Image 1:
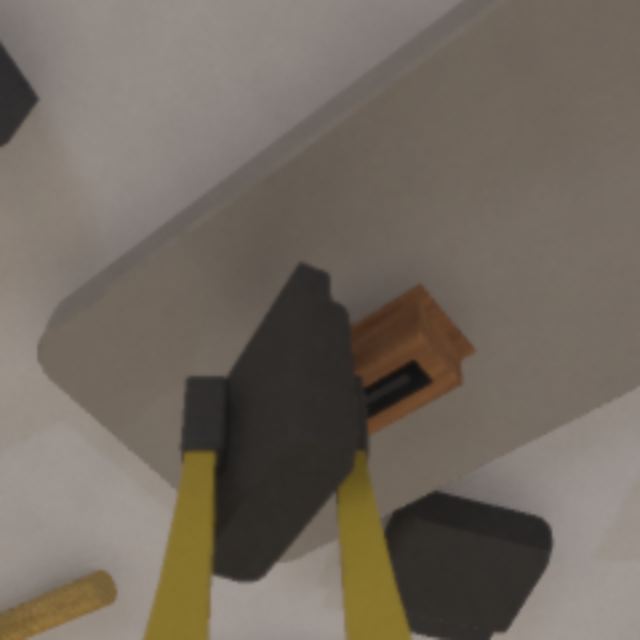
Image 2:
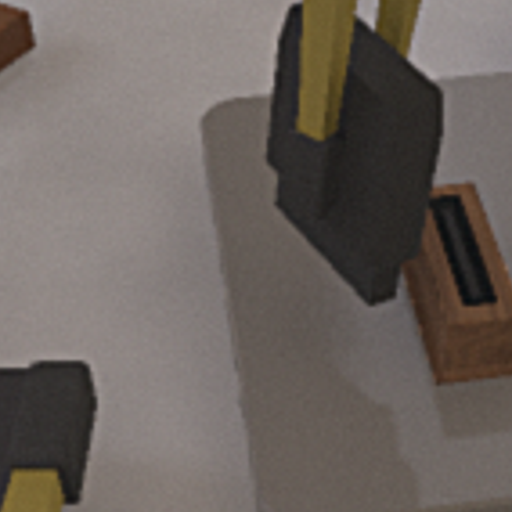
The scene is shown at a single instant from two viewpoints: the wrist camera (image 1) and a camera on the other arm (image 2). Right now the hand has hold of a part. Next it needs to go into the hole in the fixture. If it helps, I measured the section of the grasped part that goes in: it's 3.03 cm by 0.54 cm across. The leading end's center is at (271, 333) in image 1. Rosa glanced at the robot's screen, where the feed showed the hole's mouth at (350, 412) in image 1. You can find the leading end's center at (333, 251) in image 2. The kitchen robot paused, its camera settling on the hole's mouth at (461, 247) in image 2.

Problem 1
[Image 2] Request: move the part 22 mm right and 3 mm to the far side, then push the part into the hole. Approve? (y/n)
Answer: No. Tilt the part's back end 9° left, pivoting on its leading end. Turn it 24° clockwise, as seen from its back end. Then make that move, and slide it straight in.

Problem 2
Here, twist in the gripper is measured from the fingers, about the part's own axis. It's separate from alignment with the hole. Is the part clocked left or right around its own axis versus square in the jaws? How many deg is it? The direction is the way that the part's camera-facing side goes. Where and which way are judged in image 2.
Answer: Left, 27°

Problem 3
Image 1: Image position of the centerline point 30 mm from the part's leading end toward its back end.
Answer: (273, 473)

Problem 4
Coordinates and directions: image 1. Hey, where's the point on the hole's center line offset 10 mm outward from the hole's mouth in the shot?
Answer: (348, 450)

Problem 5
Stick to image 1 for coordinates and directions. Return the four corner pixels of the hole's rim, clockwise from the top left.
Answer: (271, 441), (414, 358), (434, 382), (292, 461)

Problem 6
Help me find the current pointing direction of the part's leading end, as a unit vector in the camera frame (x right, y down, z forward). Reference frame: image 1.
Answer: [-0.02, -0.71, 0.70]

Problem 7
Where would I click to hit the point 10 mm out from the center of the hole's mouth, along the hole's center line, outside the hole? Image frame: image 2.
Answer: (463, 199)

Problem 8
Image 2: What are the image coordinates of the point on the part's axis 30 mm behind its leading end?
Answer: (356, 95)

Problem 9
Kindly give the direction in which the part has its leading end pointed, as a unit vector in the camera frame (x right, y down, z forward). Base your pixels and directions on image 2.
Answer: [-0.16, 0.73, 0.66]

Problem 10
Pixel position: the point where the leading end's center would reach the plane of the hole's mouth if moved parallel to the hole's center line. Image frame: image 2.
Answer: (333, 260)

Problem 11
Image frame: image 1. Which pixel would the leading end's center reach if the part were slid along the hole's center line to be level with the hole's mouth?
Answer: (272, 326)

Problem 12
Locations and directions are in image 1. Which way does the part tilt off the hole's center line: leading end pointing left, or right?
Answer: Left
